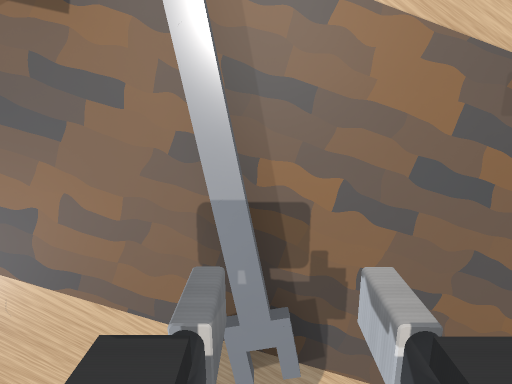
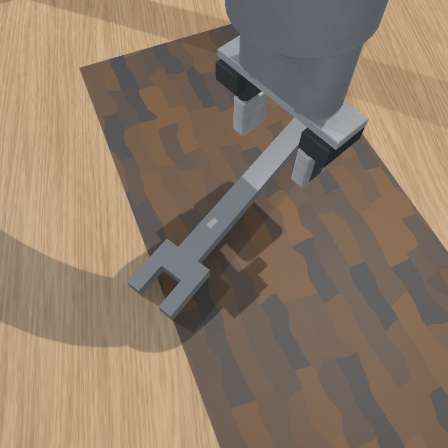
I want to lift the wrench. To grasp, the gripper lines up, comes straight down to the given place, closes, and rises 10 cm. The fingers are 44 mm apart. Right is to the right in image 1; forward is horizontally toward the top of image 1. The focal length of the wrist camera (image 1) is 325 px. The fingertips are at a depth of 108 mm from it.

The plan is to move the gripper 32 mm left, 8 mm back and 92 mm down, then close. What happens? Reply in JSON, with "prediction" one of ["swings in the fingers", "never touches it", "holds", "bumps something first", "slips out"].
{"prediction": "holds"}

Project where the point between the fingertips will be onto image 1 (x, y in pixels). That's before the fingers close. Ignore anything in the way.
(225, 223)

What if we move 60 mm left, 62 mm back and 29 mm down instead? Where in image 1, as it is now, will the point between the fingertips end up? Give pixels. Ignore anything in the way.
(154, 378)

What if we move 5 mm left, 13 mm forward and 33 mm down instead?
(273, 224)
